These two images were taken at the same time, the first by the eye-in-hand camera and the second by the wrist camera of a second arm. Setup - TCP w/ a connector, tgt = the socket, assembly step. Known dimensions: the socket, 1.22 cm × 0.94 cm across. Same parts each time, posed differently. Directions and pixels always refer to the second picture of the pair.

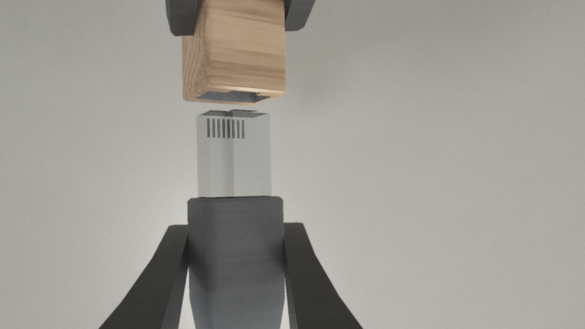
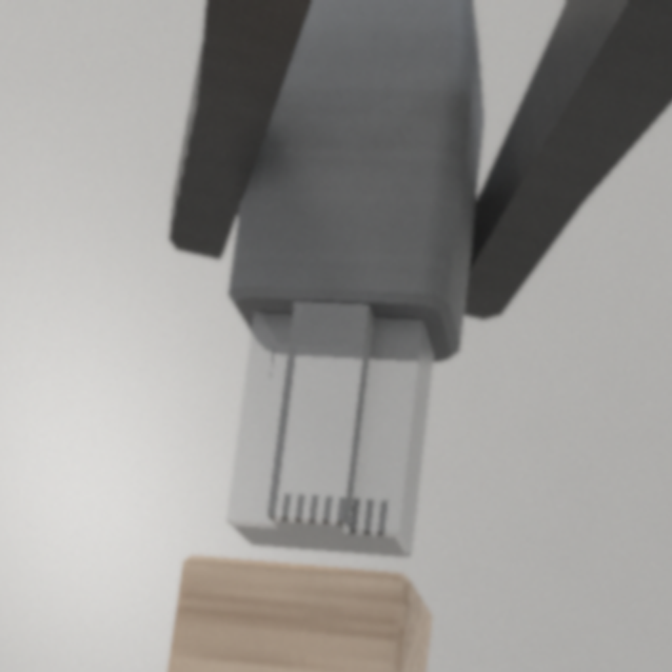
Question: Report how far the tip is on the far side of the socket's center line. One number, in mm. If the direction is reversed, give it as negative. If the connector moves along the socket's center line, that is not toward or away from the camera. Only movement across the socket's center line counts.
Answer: 0.1

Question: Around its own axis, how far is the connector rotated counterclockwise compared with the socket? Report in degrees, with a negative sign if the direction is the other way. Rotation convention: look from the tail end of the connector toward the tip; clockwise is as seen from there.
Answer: 0

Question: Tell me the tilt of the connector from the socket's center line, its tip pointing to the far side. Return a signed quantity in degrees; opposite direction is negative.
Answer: 0
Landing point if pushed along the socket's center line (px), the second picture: [315, 584]

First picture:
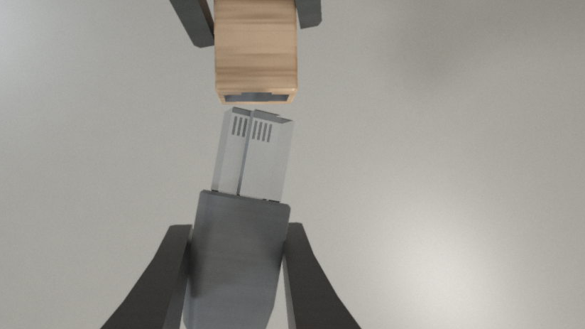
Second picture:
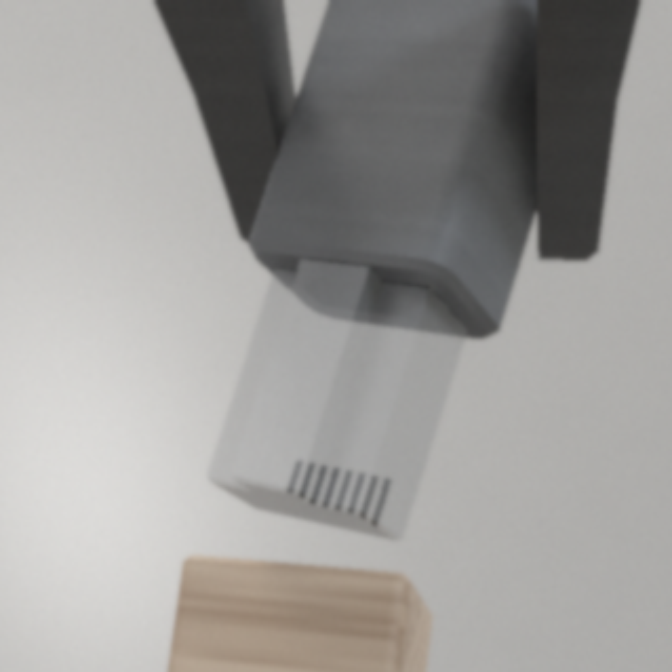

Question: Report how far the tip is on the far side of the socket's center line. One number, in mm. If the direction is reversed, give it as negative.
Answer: -4.0

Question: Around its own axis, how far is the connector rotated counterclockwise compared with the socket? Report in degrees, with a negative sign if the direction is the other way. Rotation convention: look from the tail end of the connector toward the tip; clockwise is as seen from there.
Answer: -16

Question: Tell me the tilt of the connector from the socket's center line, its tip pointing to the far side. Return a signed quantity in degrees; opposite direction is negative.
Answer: 4
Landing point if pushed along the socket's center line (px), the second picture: [295, 571]

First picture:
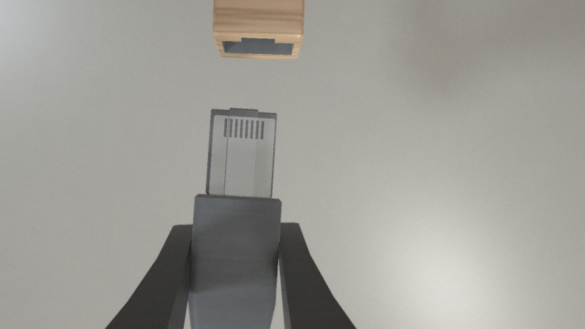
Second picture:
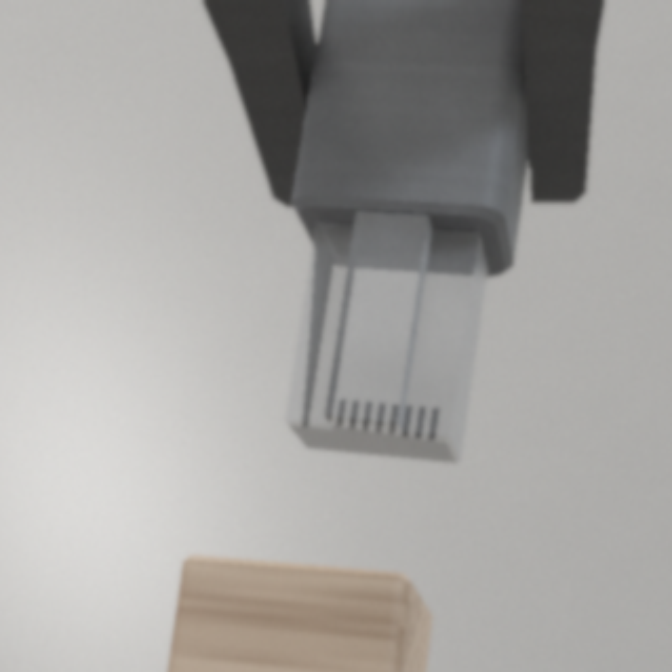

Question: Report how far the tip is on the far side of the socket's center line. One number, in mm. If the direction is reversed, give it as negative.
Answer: 3.1

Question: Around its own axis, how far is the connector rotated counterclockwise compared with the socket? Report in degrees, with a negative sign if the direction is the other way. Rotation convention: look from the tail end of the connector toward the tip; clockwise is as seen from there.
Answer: -1

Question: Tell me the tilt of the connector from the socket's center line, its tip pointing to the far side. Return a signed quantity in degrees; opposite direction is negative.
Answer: 2
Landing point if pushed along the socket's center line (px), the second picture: [355, 597]

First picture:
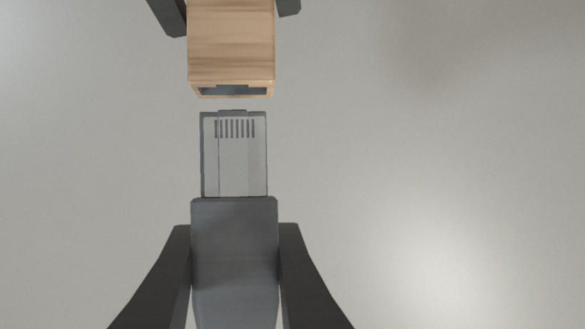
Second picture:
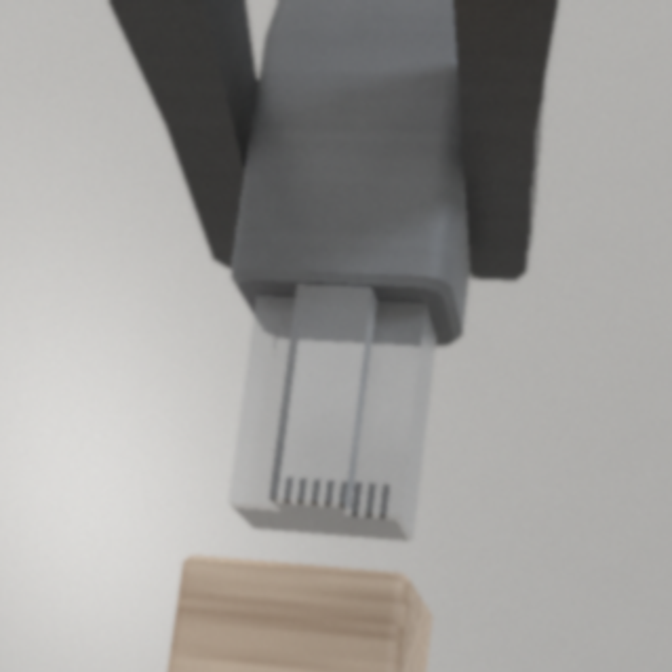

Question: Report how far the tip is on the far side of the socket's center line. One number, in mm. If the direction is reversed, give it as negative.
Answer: 0.0

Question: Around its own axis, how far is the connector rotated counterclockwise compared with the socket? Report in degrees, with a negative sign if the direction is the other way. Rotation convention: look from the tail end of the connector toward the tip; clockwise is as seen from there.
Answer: 0

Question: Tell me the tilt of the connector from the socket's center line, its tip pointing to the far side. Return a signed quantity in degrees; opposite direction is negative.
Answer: 0
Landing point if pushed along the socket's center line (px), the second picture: [314, 584]

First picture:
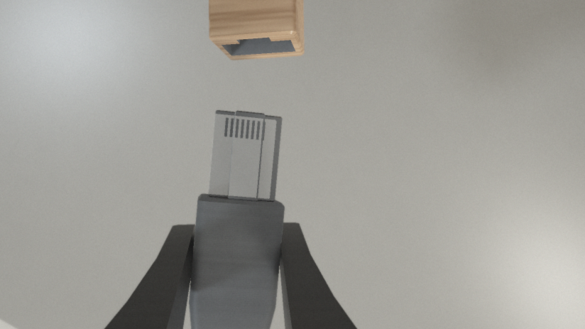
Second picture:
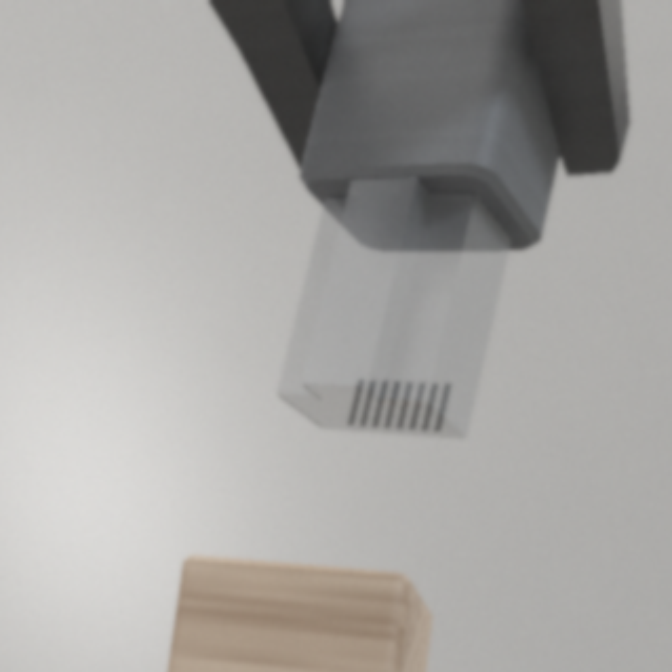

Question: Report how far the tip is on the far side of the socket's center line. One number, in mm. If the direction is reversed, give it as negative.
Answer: -0.4

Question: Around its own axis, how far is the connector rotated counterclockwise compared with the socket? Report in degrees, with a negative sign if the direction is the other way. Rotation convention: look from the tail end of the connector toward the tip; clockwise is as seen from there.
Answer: -18

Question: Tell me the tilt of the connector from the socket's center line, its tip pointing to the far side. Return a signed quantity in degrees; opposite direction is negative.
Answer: 1
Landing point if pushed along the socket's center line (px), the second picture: [349, 587]

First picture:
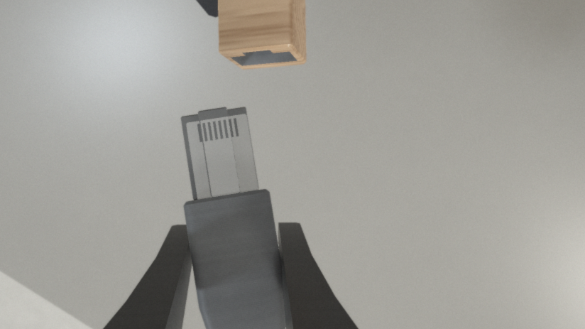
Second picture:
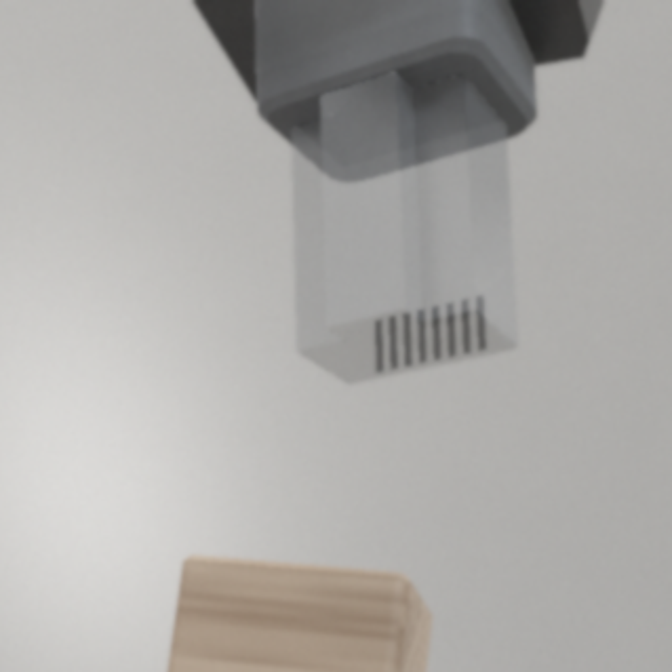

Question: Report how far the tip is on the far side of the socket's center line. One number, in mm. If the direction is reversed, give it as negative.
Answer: -12.2

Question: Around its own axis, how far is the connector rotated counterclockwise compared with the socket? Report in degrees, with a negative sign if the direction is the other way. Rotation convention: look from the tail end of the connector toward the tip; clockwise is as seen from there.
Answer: -18

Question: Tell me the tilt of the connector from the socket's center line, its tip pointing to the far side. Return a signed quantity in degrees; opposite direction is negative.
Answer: -2
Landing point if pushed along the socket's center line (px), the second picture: [383, 556]
